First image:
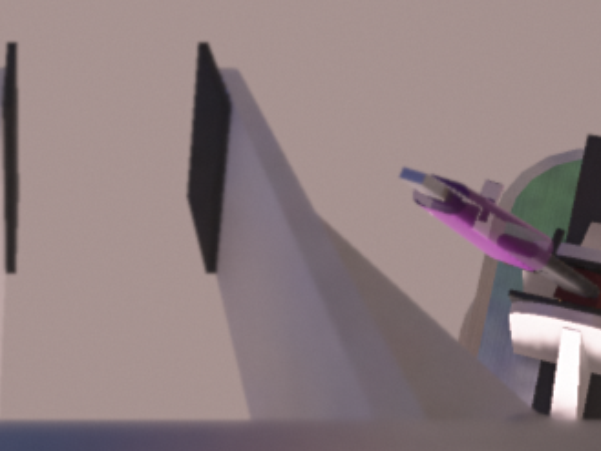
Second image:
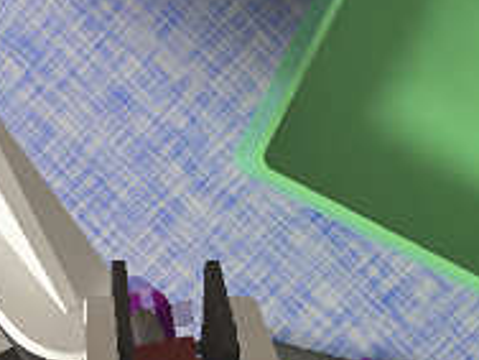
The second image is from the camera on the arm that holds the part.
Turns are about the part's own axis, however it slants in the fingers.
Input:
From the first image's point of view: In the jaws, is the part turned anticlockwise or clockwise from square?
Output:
Clockwise
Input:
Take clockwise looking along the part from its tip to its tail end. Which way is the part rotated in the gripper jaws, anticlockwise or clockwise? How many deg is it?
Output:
Clockwise, 10.6 degrees
